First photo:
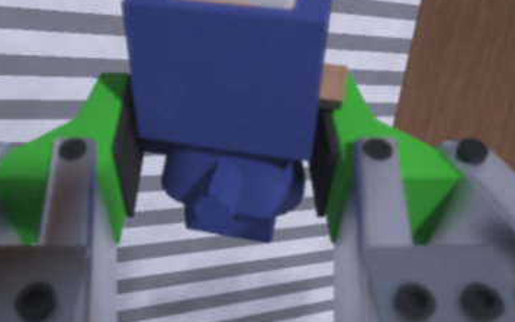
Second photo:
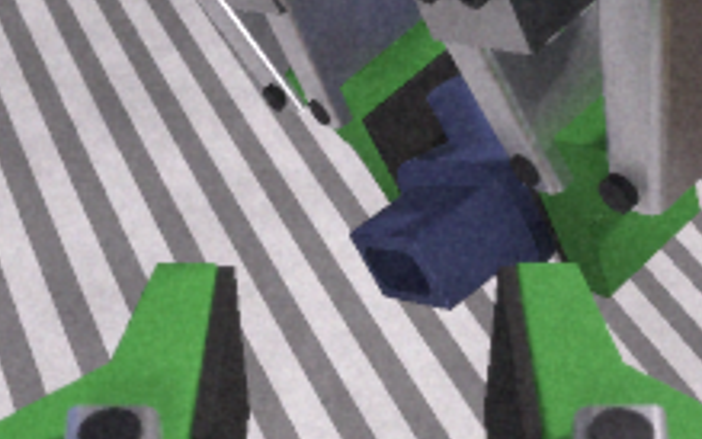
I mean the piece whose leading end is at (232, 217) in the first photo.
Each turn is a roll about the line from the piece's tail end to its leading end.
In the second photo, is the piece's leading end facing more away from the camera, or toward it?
Toward

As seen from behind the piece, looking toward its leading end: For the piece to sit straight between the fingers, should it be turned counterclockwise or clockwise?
Counterclockwise

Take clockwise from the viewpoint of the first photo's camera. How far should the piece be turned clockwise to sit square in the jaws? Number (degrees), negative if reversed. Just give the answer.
-13

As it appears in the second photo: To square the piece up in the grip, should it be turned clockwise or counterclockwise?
Clockwise

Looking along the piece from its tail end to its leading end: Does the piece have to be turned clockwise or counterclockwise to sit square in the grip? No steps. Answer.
Counterclockwise
